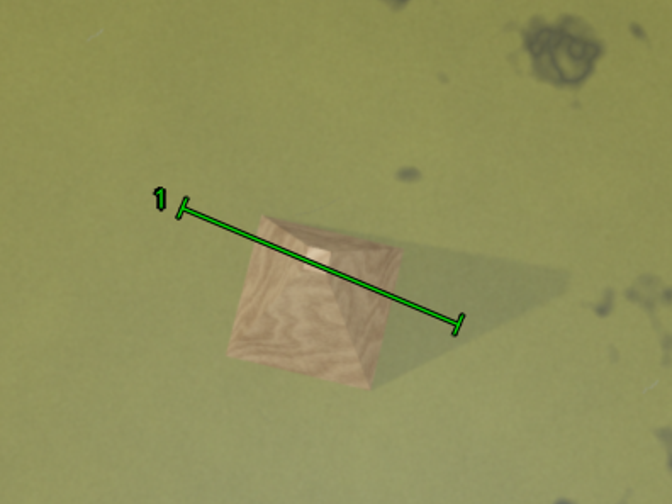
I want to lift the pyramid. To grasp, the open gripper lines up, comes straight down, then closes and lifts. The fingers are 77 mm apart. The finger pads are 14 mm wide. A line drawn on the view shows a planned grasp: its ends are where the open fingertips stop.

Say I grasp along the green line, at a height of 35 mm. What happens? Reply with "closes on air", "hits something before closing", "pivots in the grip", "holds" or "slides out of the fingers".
holds
